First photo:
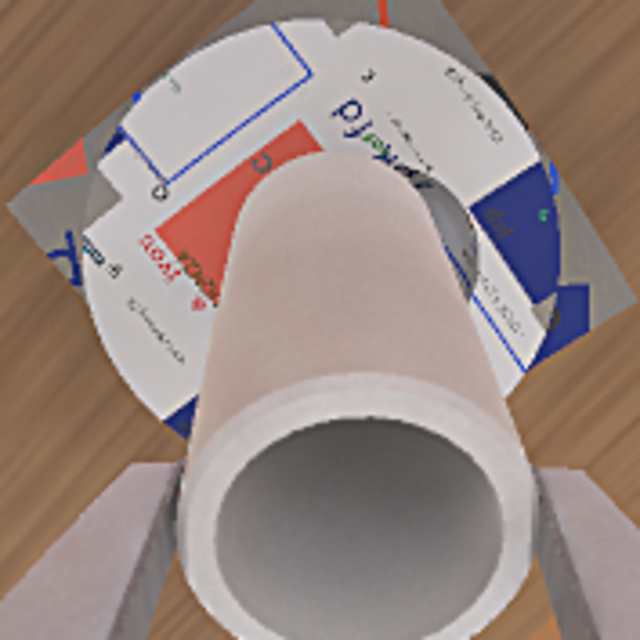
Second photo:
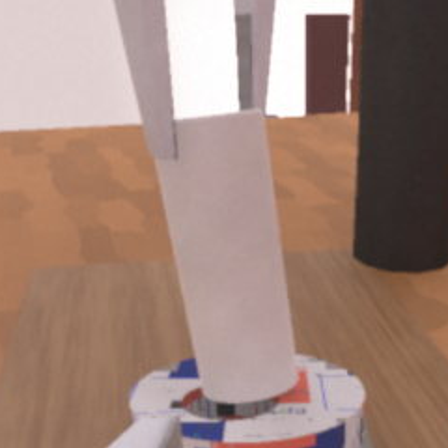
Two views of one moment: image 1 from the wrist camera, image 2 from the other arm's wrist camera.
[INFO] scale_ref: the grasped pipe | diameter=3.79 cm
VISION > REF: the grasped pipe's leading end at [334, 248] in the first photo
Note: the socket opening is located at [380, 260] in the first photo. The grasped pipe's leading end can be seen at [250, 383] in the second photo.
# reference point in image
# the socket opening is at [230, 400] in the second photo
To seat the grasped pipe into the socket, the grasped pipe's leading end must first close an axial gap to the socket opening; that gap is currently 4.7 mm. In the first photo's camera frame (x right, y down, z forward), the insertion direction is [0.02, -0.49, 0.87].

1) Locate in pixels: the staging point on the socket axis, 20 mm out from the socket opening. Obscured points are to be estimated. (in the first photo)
[382, 286]
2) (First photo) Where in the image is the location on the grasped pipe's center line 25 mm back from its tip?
[338, 296]
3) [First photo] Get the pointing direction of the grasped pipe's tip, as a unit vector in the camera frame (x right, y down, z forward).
[-0.04, -0.59, 0.81]
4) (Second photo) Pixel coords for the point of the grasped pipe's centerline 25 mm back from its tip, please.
[240, 321]
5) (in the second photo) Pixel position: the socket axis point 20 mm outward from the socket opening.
[227, 350]
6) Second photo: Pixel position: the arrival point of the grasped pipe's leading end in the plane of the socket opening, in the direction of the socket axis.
[251, 394]
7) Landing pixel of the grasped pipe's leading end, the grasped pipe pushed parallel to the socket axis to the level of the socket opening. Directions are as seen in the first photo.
[335, 243]
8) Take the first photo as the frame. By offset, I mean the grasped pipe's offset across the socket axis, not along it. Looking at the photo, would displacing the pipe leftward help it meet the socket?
No
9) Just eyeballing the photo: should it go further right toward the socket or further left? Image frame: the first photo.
It should go further right.
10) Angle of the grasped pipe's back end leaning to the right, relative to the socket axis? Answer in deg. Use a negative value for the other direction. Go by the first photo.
3
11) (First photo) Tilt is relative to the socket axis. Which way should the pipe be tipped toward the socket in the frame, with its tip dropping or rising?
dropping
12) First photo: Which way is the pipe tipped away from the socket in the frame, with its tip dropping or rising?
rising
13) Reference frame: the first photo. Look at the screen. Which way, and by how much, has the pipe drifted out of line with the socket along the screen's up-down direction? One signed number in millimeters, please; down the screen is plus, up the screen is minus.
-3.3 mm
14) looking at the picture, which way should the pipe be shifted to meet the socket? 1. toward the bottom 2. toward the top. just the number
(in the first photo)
1
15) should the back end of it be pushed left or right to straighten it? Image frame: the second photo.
right
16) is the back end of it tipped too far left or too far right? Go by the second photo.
left
